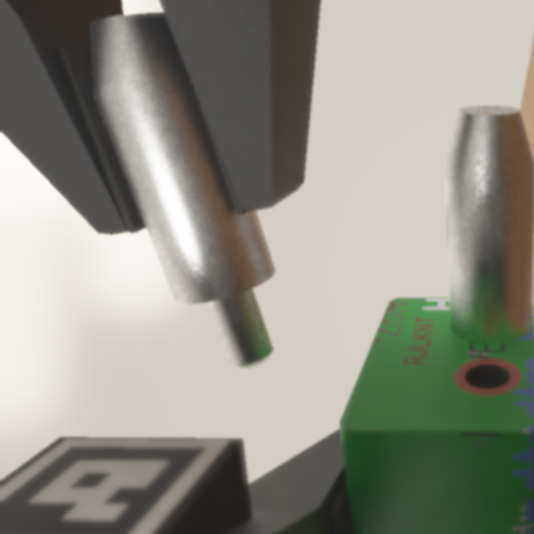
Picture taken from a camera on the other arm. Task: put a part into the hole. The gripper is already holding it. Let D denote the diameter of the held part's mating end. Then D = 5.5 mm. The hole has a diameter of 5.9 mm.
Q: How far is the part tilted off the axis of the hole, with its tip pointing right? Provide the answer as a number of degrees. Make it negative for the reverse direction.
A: 9
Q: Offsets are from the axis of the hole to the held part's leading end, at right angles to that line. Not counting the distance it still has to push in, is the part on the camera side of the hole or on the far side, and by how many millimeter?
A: On the far side, 10 mm.
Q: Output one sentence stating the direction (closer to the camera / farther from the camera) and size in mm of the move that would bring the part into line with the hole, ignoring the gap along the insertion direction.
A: Move it 10 mm closer to the camera.
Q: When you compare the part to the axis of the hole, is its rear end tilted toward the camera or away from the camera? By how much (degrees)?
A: away, 5°
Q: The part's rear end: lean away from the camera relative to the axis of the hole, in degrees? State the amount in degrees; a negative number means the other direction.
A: 5
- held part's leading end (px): (254, 360)
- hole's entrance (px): (487, 376)
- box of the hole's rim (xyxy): [464, 364, 510, 389]
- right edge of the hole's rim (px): (509, 373)
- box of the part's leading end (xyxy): [239, 353, 269, 368]
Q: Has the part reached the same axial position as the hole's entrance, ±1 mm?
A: yes
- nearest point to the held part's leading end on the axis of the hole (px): (487, 373)
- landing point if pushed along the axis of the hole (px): (254, 364)
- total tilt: 11°
